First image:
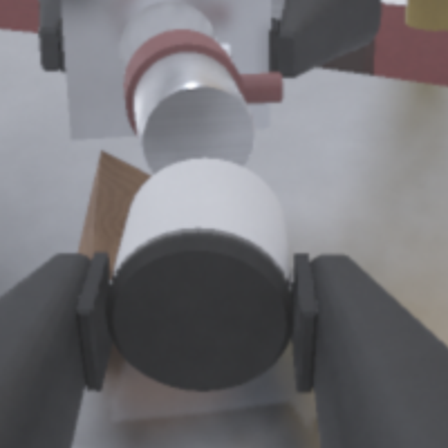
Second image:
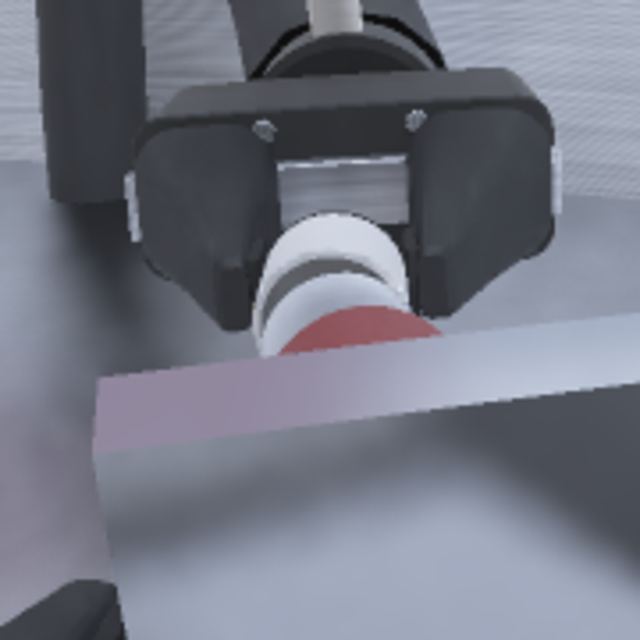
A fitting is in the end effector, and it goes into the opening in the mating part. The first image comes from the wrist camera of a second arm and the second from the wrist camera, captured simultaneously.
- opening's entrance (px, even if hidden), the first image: (206, 229)
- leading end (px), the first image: (198, 139)
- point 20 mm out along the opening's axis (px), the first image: (210, 175)
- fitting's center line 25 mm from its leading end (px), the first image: (184, 95)
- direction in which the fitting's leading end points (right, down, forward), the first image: [0.17, 0.37, -0.91]
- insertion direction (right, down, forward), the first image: [0.00, 0.38, -0.92]
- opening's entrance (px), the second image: (331, 325)
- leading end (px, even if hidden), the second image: (339, 348)
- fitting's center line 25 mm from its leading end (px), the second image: (372, 420)
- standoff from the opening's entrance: 24 mm
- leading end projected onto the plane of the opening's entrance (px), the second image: (343, 293)
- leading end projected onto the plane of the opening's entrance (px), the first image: (191, 200)
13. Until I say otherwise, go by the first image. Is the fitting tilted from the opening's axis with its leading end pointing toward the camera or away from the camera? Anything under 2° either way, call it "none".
none
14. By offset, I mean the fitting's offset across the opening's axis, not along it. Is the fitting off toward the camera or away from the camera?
toward the camera
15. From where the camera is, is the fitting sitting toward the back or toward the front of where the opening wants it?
front
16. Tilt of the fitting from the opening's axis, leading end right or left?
right
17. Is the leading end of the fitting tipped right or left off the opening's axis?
right
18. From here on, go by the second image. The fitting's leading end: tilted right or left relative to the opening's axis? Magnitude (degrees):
10° left
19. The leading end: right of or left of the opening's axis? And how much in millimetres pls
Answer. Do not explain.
1 mm right
